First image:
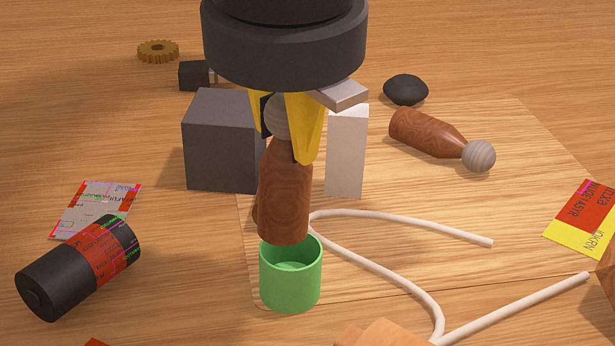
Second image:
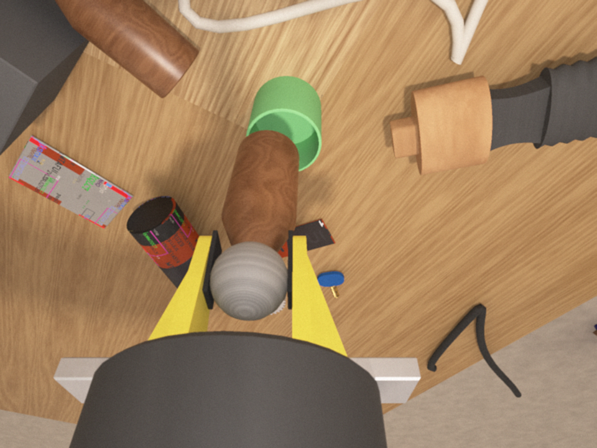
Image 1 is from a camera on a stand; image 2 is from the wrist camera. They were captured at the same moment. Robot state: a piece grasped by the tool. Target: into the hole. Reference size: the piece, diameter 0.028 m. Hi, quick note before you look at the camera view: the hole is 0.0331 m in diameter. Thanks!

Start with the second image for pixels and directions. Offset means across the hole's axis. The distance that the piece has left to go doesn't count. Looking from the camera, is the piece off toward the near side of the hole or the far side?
Far side
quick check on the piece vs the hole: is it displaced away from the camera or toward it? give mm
away from the camera, 2 mm
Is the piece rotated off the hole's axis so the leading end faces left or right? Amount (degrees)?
0.1° left
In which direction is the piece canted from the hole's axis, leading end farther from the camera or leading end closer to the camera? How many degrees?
2.4° farther
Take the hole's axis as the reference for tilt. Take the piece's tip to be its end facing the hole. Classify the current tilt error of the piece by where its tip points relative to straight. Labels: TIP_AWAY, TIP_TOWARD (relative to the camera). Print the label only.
TIP_AWAY
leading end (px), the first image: (282, 230)
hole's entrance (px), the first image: (290, 248)
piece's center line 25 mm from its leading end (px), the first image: (284, 193)
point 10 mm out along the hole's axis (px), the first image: (291, 234)
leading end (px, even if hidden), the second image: (268, 157)
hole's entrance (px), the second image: (283, 143)
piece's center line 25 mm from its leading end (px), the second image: (263, 190)
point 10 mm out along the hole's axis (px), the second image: (282, 156)
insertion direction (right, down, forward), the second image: [0.04, -0.70, 0.71]
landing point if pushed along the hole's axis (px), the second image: (270, 145)
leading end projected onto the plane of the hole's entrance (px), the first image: (282, 243)
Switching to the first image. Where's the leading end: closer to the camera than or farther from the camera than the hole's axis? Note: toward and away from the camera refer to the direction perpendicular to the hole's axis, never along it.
farther
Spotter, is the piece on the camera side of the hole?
No
